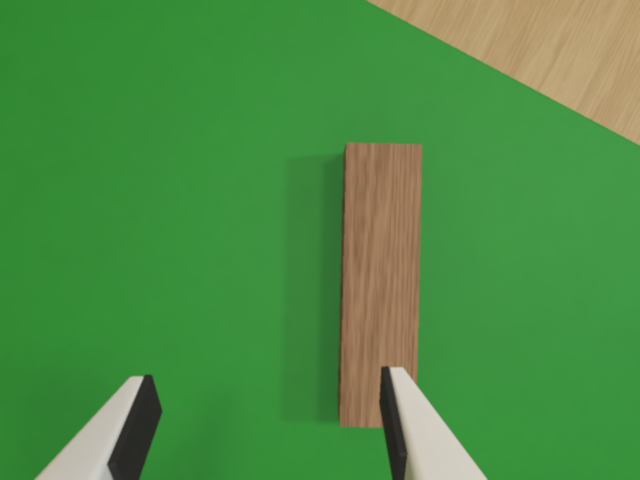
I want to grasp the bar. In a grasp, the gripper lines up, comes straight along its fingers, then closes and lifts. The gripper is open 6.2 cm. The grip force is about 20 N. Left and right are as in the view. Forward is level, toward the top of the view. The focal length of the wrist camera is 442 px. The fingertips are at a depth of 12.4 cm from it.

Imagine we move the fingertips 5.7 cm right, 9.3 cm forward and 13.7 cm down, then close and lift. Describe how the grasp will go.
It's held firmly, and lifts cleanly.

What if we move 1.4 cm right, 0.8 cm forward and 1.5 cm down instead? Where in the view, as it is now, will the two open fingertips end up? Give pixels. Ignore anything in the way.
(221, 350) and (417, 343)

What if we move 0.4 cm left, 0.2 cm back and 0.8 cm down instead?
(155, 390) and (363, 383)
